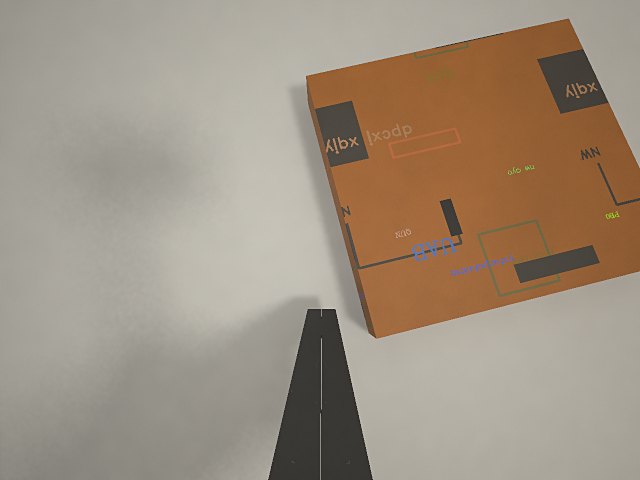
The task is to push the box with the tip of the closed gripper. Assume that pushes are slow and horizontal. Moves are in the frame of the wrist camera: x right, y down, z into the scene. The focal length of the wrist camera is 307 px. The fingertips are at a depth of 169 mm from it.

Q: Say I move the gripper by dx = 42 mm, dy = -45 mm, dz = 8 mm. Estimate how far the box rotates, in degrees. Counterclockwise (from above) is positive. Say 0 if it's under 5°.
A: 0

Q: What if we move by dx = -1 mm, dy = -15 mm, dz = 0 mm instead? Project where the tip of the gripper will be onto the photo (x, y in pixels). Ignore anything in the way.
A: (320, 288)

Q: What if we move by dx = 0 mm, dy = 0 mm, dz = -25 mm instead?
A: (321, 328)

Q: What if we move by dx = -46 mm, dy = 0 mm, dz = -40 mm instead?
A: (213, 339)

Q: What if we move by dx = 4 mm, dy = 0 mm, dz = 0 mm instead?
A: (328, 315)
